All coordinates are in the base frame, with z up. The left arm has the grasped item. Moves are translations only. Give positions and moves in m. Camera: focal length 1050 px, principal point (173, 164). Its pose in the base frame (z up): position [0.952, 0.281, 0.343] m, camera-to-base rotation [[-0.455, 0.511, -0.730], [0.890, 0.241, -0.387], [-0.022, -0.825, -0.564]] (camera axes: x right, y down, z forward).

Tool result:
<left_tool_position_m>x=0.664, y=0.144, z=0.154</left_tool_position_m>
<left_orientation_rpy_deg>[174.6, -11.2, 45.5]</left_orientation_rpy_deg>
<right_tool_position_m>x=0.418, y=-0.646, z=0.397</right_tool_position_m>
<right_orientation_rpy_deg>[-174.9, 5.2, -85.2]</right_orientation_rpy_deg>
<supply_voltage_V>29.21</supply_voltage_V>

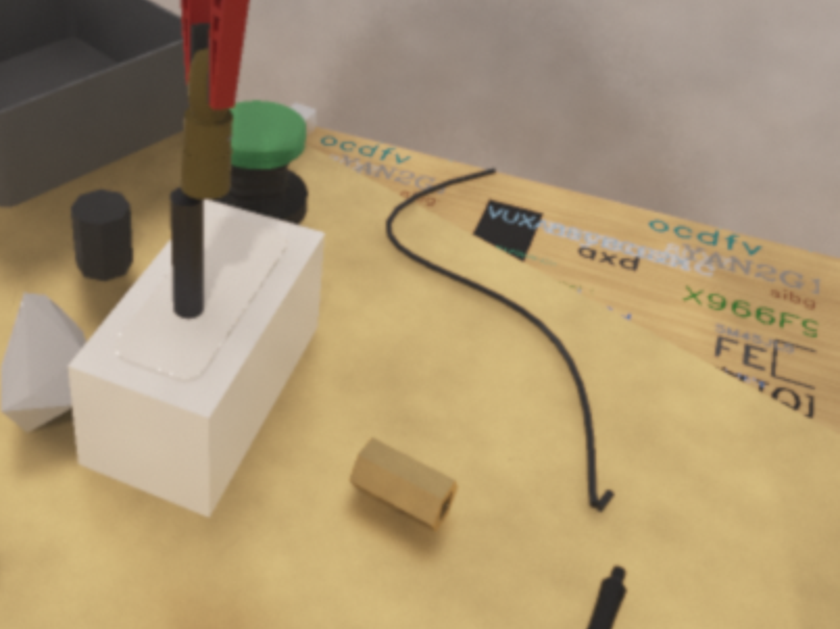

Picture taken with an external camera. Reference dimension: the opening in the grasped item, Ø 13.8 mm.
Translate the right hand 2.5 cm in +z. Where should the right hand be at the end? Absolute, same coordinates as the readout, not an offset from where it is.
x=0.418, y=-0.646, z=0.422

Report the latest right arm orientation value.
[-174.9, 5.2, -85.2]
